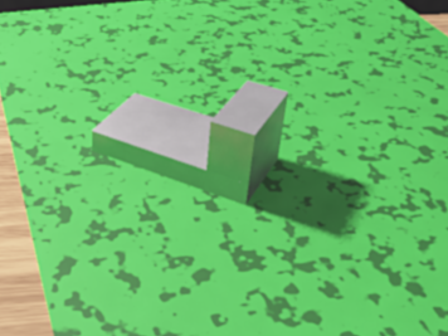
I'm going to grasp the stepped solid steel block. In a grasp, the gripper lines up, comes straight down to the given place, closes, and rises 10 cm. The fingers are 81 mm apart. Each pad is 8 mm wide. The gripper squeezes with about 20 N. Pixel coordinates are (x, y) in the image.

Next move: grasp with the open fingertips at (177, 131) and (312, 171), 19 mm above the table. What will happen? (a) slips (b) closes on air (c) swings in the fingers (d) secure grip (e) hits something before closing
d
